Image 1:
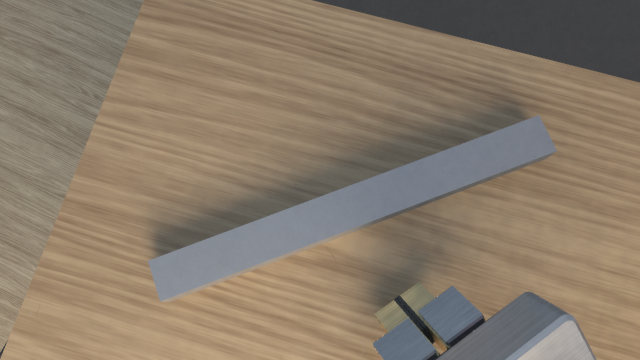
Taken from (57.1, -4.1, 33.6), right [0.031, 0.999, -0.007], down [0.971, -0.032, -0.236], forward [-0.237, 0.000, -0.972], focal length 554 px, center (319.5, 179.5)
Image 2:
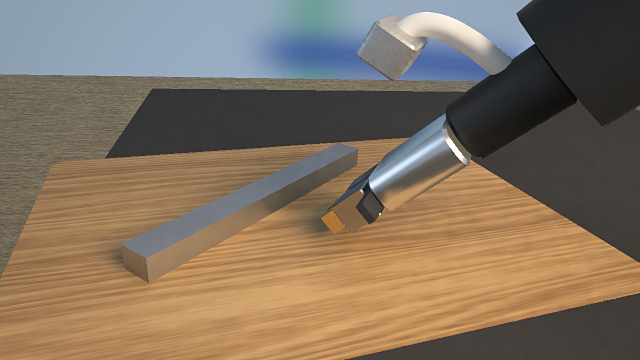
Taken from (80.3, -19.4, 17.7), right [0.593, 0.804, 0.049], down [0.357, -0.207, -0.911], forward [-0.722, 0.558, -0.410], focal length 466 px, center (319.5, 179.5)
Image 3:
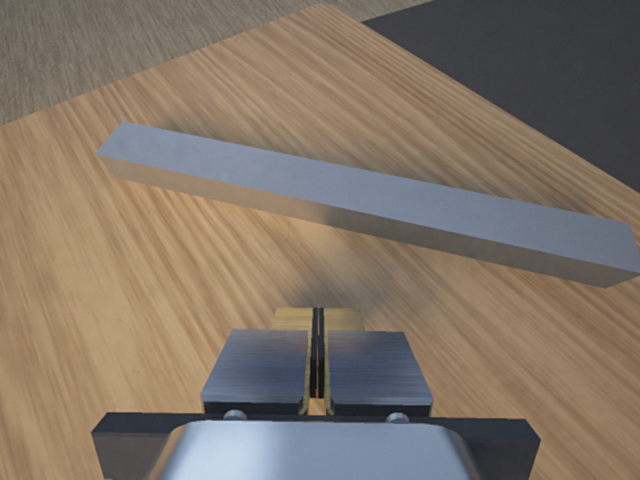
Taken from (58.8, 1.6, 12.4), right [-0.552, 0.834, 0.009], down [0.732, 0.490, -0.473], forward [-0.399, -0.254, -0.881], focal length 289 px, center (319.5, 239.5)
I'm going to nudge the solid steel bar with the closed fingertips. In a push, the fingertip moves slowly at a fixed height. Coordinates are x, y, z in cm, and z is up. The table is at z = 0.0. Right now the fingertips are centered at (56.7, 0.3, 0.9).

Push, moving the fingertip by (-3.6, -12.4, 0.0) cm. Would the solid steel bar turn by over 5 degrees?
Yes
